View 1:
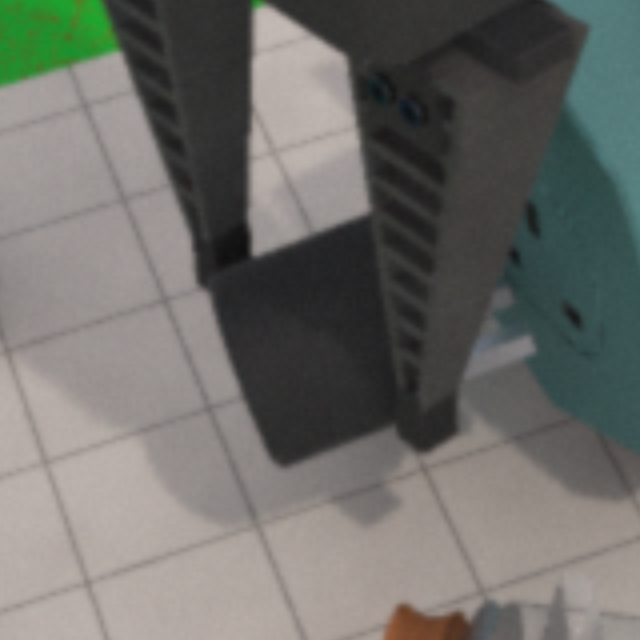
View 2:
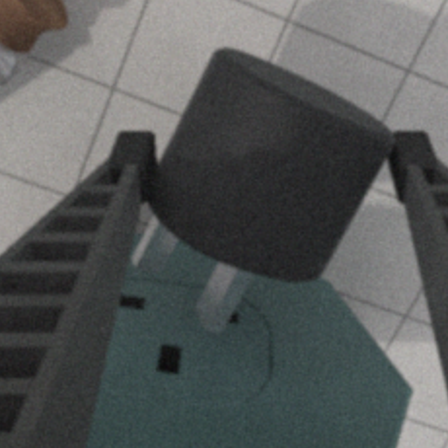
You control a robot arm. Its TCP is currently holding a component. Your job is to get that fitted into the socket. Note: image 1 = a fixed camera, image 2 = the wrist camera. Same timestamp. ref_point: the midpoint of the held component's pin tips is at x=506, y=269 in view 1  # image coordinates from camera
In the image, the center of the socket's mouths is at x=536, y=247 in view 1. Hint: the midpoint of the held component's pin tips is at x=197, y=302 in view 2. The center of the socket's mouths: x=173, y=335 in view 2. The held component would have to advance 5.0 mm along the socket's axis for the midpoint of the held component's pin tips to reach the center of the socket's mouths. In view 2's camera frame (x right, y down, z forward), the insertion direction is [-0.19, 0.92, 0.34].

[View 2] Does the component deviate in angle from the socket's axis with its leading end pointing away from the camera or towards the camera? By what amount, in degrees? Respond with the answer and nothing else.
Towards, 10°
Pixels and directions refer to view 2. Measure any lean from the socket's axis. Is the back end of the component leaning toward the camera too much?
No
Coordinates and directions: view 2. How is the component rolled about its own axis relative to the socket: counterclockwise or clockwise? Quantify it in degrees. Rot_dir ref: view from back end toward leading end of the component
Counterclockwise, 19°
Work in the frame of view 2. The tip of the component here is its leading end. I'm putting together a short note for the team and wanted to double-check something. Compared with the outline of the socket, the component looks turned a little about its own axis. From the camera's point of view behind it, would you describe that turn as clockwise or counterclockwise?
Counterclockwise
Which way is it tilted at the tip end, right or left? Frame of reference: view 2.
left
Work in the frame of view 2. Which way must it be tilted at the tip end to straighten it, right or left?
right
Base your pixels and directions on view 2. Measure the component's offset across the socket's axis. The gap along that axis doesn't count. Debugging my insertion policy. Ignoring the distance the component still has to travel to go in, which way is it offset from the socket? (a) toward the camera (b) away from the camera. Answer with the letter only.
b
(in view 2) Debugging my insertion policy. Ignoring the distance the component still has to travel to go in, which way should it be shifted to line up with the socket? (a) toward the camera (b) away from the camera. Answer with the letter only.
a
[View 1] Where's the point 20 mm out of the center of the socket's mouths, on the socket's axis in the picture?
x=447, y=292
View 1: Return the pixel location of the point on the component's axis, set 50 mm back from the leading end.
x=263, y=364
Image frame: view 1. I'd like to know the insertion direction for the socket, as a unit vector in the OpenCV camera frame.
[0.85, -0.42, 0.32]
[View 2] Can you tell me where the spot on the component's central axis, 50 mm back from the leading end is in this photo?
x=299, y=108
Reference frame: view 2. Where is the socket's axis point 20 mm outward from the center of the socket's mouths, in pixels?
x=187, y=258
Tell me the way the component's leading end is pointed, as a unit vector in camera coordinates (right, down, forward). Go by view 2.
[-0.45, 0.88, 0.15]
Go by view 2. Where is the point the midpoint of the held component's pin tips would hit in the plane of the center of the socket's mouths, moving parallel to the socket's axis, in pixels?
x=193, y=320
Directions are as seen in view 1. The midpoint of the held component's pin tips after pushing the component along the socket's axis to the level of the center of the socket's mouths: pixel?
x=527, y=258
